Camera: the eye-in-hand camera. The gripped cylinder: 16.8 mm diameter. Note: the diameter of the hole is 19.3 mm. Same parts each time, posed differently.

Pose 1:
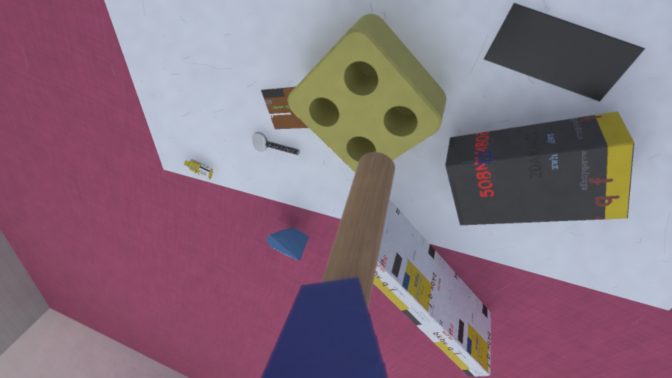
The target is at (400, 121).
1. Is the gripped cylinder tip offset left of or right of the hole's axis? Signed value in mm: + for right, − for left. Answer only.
-3
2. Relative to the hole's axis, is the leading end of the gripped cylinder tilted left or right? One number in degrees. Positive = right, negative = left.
-5
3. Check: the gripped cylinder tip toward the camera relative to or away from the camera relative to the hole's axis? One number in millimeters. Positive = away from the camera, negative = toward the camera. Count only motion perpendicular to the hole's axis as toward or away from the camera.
-4
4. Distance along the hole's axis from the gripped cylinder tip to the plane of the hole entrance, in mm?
50 mm

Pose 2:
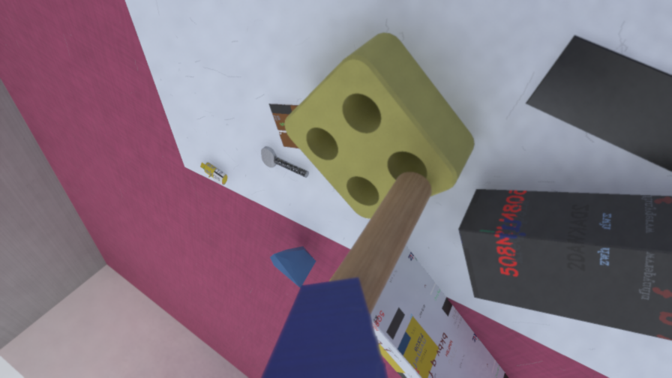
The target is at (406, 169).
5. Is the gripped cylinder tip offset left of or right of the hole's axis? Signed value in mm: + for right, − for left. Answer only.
7
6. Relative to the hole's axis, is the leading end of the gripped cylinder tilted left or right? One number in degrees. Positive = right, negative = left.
-1
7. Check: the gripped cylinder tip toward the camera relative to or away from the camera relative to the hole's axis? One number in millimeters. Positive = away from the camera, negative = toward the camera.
4
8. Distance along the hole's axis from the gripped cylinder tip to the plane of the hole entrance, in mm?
3 mm

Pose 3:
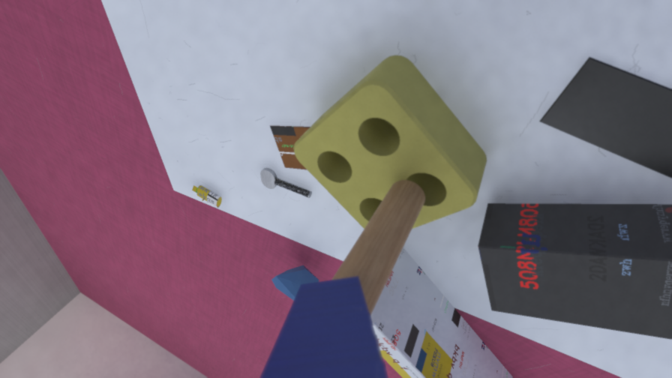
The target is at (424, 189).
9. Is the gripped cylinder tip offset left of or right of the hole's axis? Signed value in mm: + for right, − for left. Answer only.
-6
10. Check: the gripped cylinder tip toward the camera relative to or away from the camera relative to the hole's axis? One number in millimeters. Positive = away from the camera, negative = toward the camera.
5
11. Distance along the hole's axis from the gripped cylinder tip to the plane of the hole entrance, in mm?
1 mm

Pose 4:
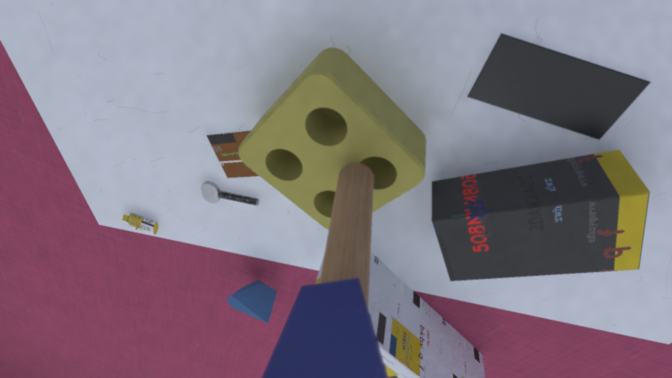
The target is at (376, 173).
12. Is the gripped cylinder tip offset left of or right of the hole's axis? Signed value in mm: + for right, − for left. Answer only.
-9
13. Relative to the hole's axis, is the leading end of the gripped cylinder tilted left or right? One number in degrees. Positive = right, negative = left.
-5
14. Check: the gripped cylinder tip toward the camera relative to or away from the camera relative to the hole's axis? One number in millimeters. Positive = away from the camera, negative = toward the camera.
3
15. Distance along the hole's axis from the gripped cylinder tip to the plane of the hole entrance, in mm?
2 mm

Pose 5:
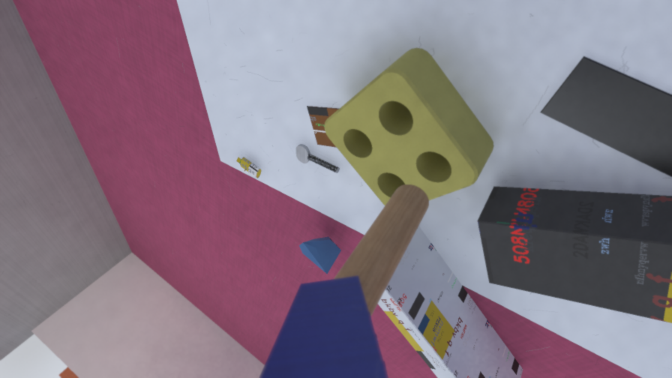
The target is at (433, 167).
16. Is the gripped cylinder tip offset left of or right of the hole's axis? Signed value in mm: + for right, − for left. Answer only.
0
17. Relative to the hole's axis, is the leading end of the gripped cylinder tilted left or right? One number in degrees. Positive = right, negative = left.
-2
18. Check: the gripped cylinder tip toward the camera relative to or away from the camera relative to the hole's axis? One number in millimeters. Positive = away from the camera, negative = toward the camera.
-2
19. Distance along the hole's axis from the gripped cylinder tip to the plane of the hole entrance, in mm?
29 mm

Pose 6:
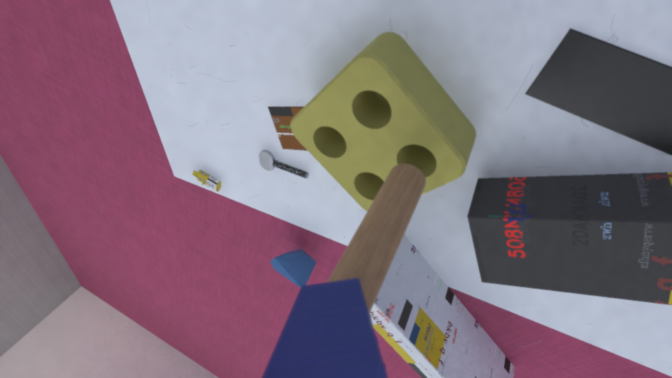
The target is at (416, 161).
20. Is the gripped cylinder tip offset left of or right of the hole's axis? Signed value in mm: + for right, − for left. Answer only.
0
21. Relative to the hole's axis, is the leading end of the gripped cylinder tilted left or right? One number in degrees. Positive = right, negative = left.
0
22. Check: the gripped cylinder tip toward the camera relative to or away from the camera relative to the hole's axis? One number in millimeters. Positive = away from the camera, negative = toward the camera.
0
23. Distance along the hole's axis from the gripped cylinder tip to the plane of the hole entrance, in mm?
12 mm

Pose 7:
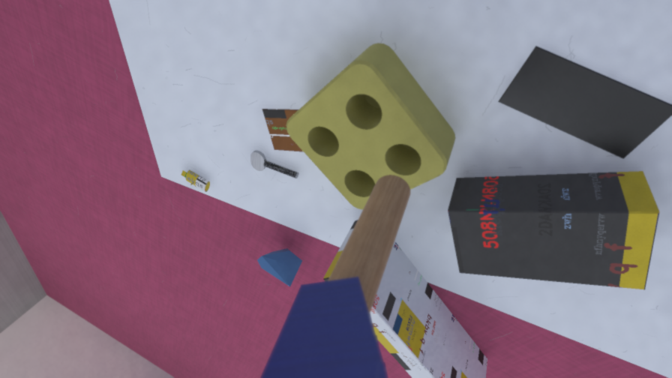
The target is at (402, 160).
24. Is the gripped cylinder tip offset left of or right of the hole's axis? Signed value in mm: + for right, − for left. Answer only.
2
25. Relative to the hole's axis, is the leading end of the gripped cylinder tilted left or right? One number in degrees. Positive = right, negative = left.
-2
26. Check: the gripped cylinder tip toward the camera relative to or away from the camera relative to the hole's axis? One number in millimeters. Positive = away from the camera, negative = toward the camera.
-1
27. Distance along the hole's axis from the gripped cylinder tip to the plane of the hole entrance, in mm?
25 mm

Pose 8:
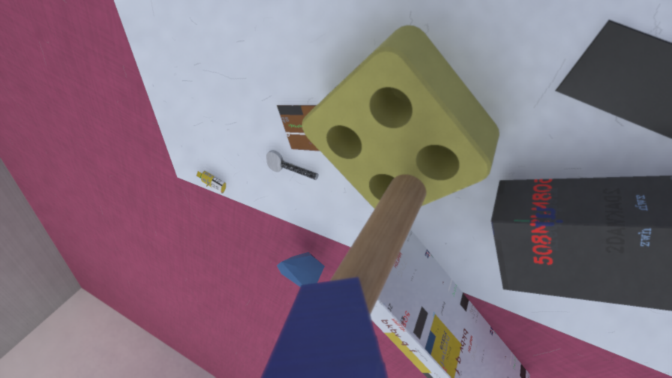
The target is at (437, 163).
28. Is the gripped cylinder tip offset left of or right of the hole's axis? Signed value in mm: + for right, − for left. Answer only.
-7
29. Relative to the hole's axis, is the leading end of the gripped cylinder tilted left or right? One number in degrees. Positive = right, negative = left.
2
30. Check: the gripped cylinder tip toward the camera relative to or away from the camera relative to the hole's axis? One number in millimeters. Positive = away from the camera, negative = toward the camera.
13
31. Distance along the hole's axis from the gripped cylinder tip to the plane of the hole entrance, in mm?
8 mm
